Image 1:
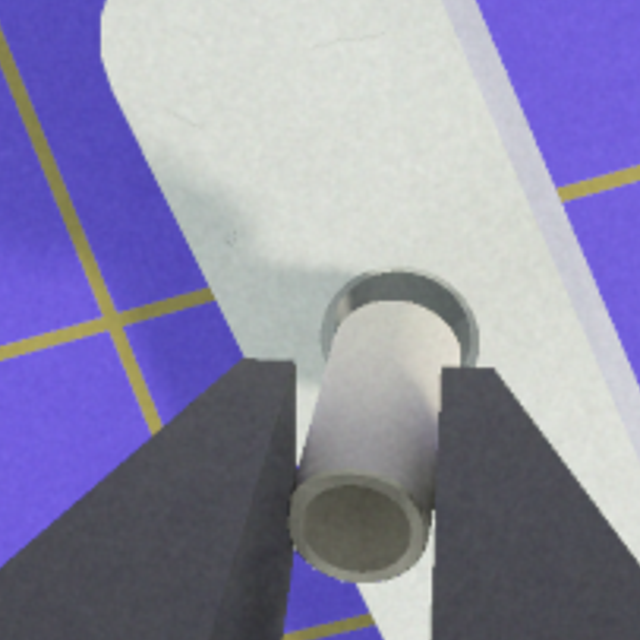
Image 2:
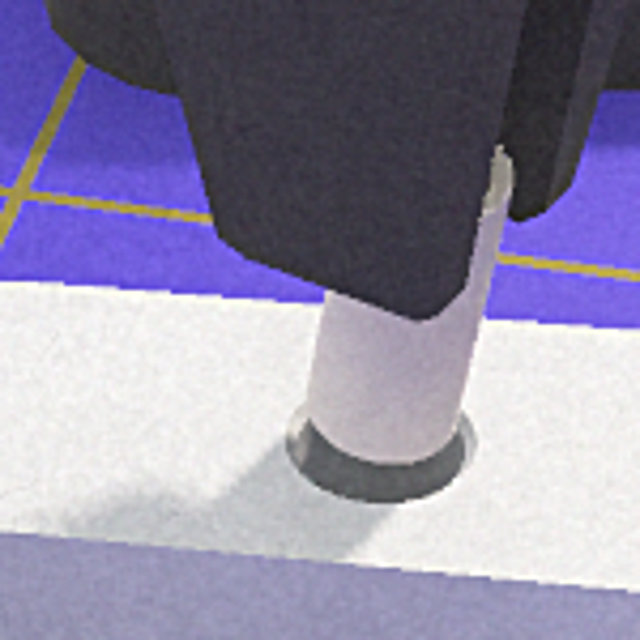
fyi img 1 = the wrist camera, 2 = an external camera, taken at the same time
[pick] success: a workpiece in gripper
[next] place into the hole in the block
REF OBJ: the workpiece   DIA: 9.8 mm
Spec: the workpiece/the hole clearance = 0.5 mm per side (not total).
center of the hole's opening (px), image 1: (399, 340)
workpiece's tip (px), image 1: (396, 355)
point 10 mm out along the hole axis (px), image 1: (387, 395)
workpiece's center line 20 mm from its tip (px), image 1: (358, 520)
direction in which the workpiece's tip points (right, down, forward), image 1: [0.13, -0.54, 0.83]
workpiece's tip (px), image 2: (381, 406)
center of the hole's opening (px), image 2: (380, 439)
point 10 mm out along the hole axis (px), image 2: (383, 316)
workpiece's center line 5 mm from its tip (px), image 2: (393, 351)
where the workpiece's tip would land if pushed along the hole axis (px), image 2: (381, 439)
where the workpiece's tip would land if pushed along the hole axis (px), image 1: (399, 341)

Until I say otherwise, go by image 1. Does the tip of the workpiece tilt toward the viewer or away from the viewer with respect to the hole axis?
toward

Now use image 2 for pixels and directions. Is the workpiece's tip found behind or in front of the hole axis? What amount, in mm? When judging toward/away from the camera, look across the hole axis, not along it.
0 mm

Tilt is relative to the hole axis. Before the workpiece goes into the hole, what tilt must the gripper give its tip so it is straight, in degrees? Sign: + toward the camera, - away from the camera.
+7°

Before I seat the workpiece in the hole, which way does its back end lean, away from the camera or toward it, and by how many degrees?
Toward the camera, by 7 degrees.
